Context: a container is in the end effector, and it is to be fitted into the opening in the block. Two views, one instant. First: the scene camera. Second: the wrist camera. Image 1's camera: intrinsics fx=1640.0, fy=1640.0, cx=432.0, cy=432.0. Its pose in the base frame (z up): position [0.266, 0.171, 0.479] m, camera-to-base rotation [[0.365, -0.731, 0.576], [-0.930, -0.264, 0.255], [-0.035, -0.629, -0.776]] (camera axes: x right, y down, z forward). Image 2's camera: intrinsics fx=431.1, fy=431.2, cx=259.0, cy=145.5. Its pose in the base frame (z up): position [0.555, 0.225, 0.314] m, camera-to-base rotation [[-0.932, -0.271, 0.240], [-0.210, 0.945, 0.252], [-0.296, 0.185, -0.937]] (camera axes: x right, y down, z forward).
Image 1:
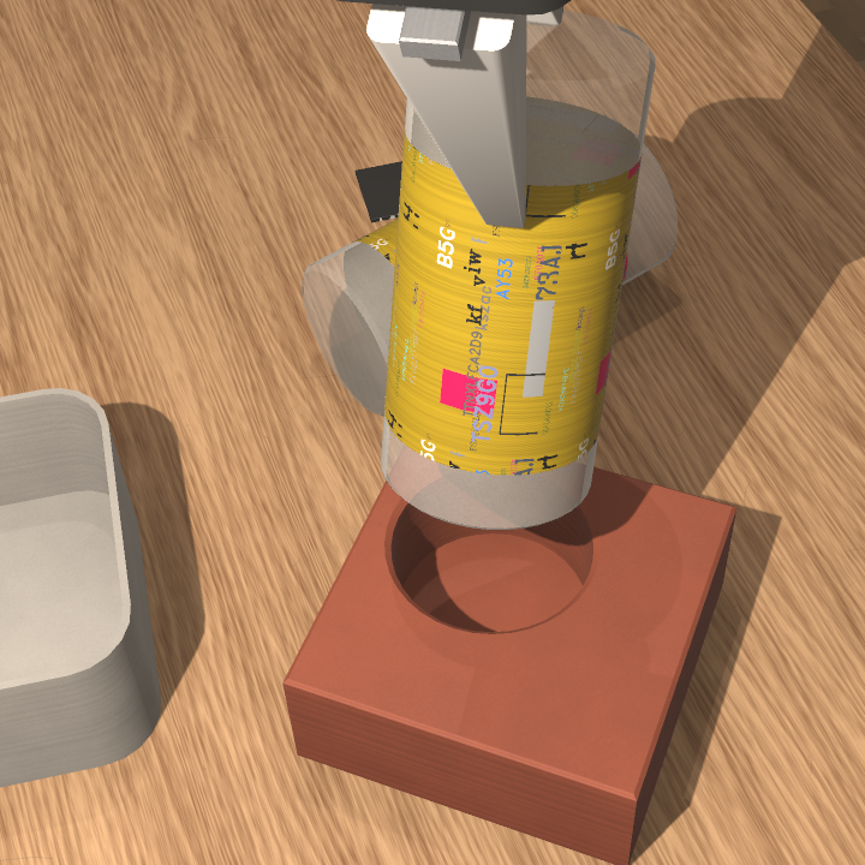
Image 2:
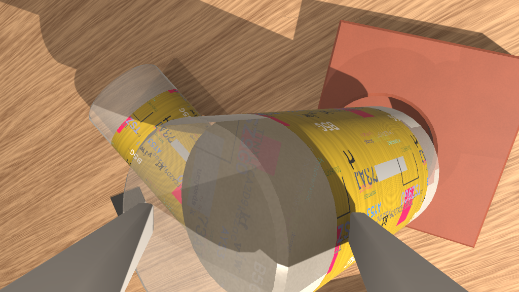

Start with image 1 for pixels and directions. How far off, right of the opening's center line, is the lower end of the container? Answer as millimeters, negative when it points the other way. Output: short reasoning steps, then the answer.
Leading end at (485, 472), opening at (492, 542)
Gap along the axis ≈ 38.3 mm
Pushed straight in, it lands at (486, 545)
Its miss has a component of 5.3 px left
Scale that way ≈ 3.12 px/mm
Offset = 5.3 / 3.12 = 1.7 mm
Answer: -1.7

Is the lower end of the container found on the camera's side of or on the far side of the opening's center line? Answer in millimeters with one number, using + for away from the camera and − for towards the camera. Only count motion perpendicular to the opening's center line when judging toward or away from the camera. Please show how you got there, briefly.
Leading end at (485, 472), opening at (492, 542)
Gap along the axis ≈ 38.3 mm
Pushed straight in, it lands at (486, 545)
Its miss has a component of 3.3 px towards the camera
Scale that way ≈ 2.55 px/mm
Offset = 3.3 / 2.55 = 1.3 mm
Answer: -1.3

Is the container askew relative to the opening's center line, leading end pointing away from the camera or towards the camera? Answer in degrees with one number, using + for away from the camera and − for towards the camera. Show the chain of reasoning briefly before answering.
If it were straight, the container would be seen about 38° from end-on
It's seen about 57° from end-on
Its back end leans 57 - 38 = 19° away from the camera, so its leading end points towards the camera
Answer: -19
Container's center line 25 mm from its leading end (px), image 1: (493, 401)
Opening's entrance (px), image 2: (376, 149)
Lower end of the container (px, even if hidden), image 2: (376, 167)
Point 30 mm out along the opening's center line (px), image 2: (374, 160)
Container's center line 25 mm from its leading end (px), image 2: (356, 174)
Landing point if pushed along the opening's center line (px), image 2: (379, 152)

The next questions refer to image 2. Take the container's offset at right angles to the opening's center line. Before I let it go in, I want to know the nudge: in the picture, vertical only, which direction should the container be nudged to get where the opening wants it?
Up

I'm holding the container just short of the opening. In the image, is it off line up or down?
down

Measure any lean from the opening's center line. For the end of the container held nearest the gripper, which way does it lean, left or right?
left
